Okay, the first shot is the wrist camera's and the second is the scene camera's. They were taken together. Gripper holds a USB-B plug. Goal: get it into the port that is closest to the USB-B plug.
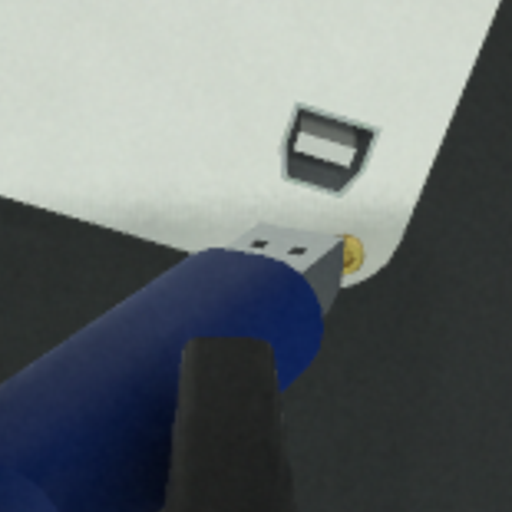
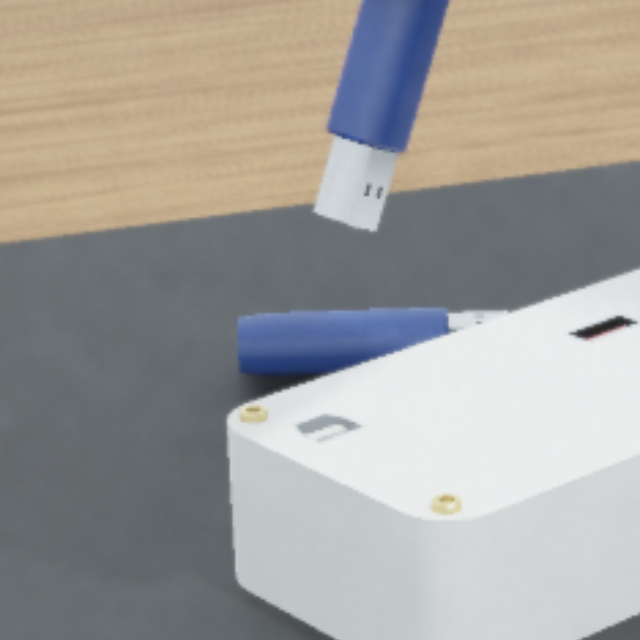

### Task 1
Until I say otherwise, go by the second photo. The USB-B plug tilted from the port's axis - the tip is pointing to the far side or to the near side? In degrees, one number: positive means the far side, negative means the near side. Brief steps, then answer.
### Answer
If it were straight, the USB-B plug would be seen about 71° from end-on
It's seen about 86° from end-on
Its back end leans 86 - 71 = 15° to the far side, so its tip points to the near side
So: -15
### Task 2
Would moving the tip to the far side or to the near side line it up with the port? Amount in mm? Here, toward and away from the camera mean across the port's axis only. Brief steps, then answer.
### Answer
The second photo: tip at (342, 221), port at (326, 427)
The first photo: tip at (300, 268), port at (324, 152)
Let g be the gap along the axis, d the offset away from the second photo's camera, and s the offset to the right in the second photo
s ≈ 3.7 mm
In the second photo it looks 30.4 mm out along the axis: 0.92 g + 0.4 d = 30.4
In the first photo it looks -2.6 mm across the axis (right is positive): -0.87 d - 0.5 s = -2.6
Solving: g = 32.7 mm, d = 0.9 mm
So: Near side, 0.9 mm
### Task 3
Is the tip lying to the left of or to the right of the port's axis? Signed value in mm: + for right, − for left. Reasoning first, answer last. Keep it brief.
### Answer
Tip at (342, 221), port at (326, 427)
Gap along the axis ≈ 32.7 mm
Pushed straight in, it lands at (349, 423)
Its miss has a component of 23.5 px right
Scale that way ≈ 6.43 px/mm
Offset = 23.5 / 6.43 = 3.7 mm
So: +3.7
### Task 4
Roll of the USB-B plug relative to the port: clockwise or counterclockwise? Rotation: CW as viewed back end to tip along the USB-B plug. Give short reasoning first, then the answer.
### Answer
Across its tip, its midline runs from (322, 215) to (362, 228)
Matched to the port, that would run from (327, 216) to (358, 227)
So it's rolled about 17° counterclockwise
So: Counterclockwise
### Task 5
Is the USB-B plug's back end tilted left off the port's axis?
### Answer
No
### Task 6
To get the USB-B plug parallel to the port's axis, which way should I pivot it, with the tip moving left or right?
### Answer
Right
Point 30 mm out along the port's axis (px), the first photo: (330, 279)
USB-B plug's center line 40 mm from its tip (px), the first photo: (78, 449)
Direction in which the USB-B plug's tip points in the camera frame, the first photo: [0.40, -0.36, 0.85]
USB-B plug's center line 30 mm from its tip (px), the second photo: (399, 21)
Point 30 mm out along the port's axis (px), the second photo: (318, 242)
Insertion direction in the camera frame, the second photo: [0.05, 0.87, 0.49]
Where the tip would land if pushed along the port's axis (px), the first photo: (299, 130)
